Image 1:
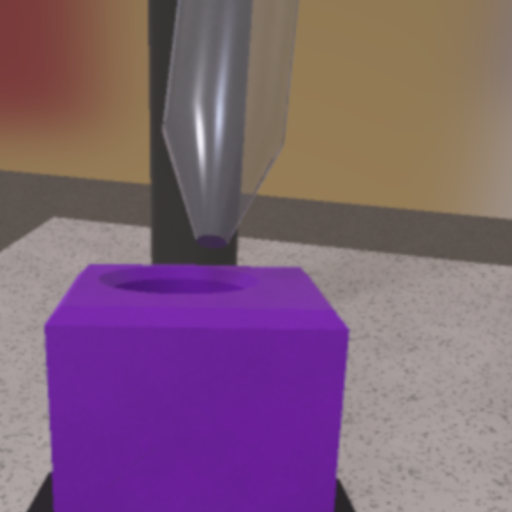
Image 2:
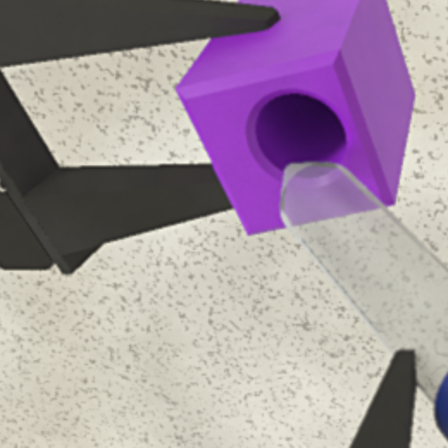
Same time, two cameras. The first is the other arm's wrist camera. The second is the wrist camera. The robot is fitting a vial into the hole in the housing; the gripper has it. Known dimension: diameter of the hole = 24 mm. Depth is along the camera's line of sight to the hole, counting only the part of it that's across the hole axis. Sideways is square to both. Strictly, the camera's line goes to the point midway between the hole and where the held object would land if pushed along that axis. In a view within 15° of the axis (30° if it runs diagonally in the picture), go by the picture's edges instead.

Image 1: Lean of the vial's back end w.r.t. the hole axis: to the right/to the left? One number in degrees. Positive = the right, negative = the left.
+5
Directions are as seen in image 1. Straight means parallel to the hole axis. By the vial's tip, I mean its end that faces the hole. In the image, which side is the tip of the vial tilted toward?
Left
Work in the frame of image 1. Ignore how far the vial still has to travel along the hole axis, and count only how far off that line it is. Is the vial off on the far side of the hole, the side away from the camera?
No
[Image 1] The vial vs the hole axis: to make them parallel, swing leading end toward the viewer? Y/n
no
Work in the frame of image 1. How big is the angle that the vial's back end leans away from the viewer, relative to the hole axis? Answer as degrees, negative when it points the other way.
+31
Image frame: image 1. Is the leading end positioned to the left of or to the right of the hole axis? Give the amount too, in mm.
right, 5.5 mm
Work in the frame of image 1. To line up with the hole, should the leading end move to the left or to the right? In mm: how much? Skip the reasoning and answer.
left, 5.5 mm
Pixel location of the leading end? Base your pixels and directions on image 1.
(211, 241)
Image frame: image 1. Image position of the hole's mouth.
(179, 279)
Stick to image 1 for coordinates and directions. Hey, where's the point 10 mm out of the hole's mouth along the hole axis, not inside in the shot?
(179, 218)
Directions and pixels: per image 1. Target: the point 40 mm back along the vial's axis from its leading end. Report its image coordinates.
(236, 20)
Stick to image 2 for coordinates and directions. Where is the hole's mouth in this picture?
(299, 140)
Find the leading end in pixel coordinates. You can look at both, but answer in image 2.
(293, 173)
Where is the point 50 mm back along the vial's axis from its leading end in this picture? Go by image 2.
(374, 260)
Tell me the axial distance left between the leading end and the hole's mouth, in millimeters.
6.7 mm
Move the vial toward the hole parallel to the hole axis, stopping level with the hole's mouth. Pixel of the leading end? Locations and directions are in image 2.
(298, 161)
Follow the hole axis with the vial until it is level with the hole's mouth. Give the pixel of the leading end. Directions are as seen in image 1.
(210, 282)
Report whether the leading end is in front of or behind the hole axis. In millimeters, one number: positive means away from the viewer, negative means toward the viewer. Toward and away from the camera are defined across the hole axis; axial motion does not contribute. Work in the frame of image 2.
+5.8
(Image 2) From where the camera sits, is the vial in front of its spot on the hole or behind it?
behind
